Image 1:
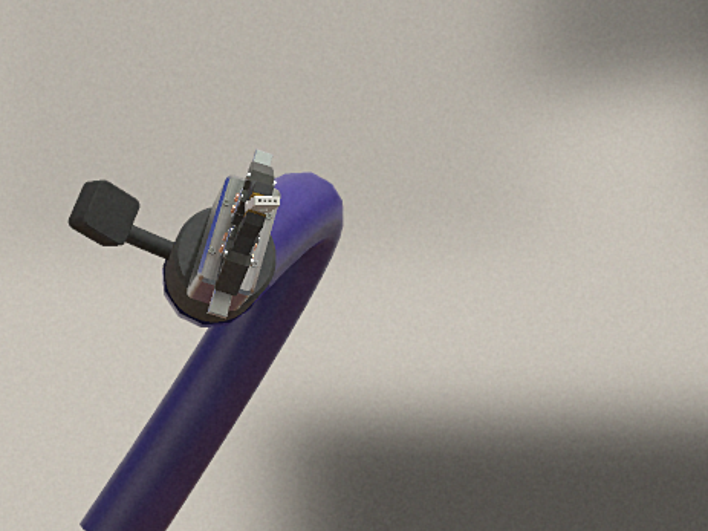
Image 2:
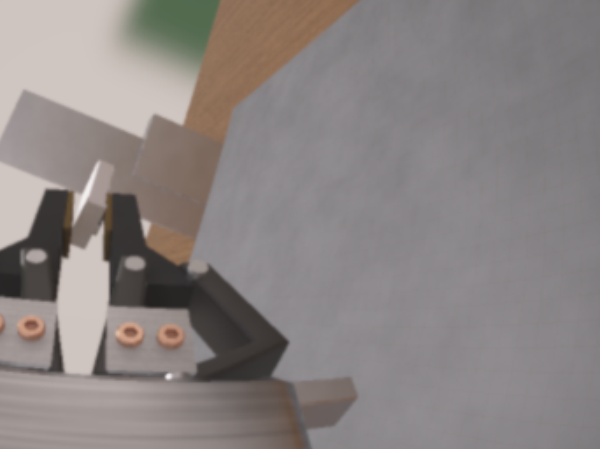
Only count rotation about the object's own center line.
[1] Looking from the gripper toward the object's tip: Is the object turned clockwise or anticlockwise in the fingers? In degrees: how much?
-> Clockwise, 18°
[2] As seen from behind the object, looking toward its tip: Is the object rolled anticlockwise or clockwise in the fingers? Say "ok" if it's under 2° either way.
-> Clockwise
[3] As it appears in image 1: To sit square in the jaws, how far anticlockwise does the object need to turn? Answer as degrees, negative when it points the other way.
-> -18
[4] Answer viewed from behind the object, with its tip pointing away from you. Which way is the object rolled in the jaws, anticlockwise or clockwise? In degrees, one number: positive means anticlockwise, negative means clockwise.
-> -18
